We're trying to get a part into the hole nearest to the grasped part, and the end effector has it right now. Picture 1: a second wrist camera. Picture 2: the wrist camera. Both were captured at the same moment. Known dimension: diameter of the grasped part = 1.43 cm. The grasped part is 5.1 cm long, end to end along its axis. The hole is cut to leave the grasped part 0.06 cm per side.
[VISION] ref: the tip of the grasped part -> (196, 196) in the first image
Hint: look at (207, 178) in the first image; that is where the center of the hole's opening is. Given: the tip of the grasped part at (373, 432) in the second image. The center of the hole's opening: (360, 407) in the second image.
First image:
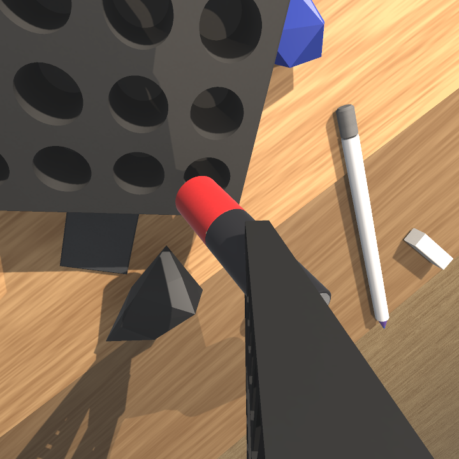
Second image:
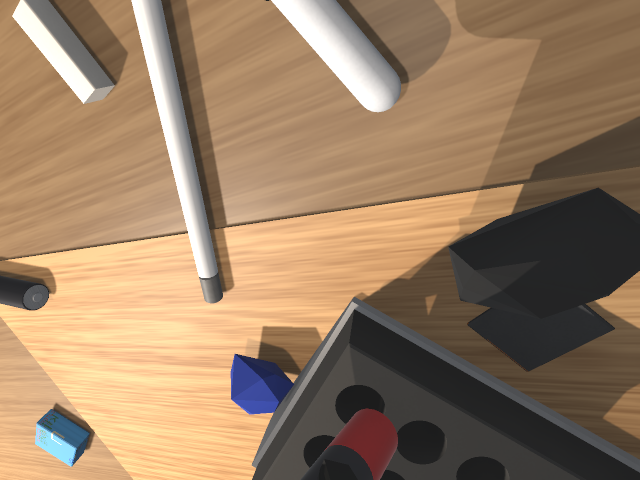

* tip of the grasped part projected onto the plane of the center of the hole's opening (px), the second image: (374, 412)
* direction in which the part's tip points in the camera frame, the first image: [-0.54, -0.57, 0.62]
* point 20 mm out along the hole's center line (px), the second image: (356, 457)

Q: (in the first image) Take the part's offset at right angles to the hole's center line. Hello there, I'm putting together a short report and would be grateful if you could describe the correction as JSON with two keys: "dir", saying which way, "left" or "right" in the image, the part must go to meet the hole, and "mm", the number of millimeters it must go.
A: {"dir": "right", "mm": 4.5}

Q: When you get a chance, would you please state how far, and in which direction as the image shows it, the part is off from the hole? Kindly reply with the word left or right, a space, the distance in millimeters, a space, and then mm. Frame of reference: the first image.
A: left 4.5 mm

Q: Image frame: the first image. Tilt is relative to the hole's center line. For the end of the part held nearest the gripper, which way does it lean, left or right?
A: right

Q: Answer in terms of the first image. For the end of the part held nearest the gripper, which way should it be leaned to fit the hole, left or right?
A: left
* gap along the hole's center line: 8.9 mm
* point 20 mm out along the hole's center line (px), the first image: (216, 217)
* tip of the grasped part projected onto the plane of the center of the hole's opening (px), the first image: (193, 179)
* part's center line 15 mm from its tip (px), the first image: (221, 223)
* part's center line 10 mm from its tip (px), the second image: (360, 453)
